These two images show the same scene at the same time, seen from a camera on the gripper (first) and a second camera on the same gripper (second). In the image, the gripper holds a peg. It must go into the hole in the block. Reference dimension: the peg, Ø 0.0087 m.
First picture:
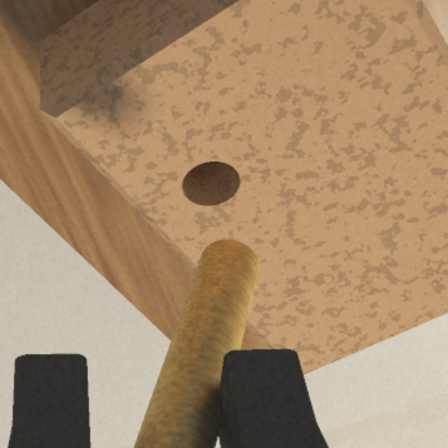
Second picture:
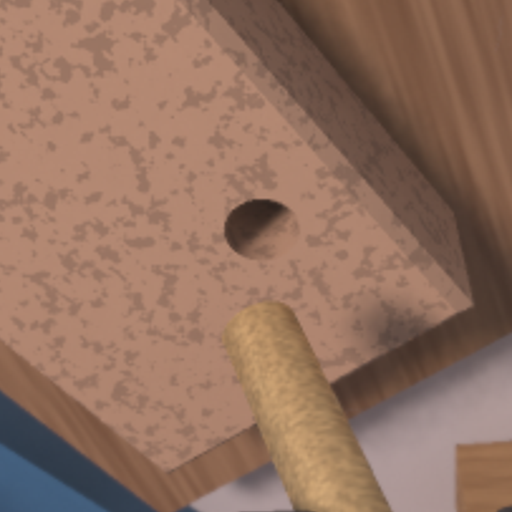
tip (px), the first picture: (230, 264)
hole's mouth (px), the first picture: (211, 184)
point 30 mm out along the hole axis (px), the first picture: (241, 320)
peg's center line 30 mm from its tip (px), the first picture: (188, 402)
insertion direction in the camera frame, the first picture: [0.01, -0.63, 0.77]
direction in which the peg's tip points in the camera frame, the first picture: [0.35, -0.49, 0.80]
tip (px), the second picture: (259, 329)
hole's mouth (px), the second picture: (261, 230)
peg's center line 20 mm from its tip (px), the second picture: (323, 470)
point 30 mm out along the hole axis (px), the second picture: (259, 398)
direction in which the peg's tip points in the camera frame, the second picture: [-0.32, -0.69, 0.65]
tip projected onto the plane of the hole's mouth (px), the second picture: (260, 230)
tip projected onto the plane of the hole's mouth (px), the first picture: (211, 184)

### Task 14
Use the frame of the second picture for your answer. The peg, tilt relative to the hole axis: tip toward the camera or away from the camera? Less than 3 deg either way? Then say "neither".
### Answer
toward

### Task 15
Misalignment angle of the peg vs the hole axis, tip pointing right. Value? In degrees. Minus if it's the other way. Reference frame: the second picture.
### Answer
-20

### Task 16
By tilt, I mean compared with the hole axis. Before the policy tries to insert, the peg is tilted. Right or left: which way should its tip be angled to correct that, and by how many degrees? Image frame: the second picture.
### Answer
Right, 20 degrees

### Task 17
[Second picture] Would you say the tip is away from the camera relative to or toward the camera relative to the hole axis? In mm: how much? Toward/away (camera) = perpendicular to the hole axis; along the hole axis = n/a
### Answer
0.0 mm

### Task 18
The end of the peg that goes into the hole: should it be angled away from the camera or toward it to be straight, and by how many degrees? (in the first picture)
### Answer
Toward the camera, 13°

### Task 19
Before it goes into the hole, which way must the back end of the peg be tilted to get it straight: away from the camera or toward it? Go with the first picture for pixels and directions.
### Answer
The back end must be tilted 13° away from the camera.
